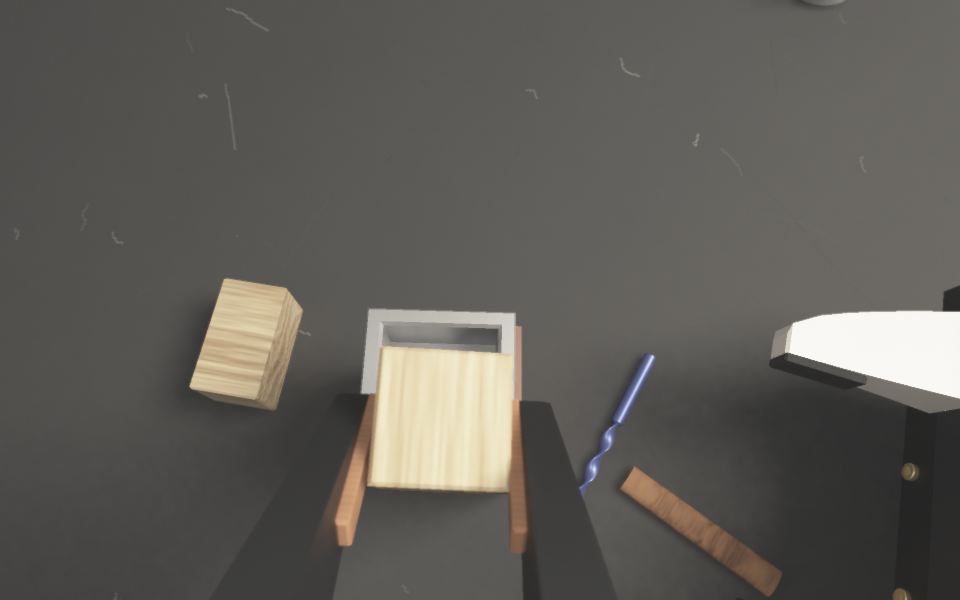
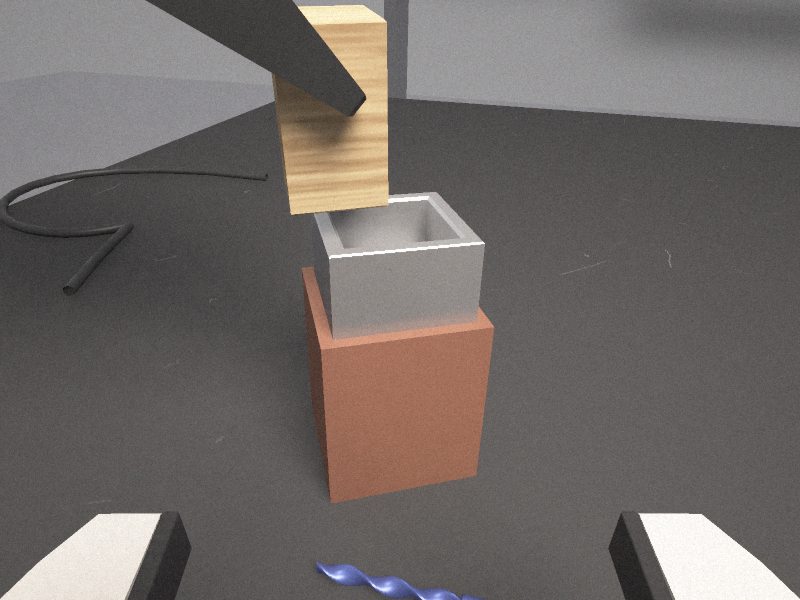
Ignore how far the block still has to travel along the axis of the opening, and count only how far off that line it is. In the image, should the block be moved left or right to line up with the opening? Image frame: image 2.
Right

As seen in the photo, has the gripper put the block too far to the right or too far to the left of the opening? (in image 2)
It has put it too far to the left.

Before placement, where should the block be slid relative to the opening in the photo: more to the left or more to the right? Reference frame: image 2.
It should be slid more to the right.

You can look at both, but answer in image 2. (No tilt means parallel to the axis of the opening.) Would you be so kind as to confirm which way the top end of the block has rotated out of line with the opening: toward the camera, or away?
Toward

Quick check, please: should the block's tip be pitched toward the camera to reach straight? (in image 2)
Yes

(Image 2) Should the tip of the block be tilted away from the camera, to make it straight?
No

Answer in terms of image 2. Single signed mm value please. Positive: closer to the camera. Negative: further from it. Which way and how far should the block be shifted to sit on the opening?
-4

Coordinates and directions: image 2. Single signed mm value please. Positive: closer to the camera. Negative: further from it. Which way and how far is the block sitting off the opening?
4
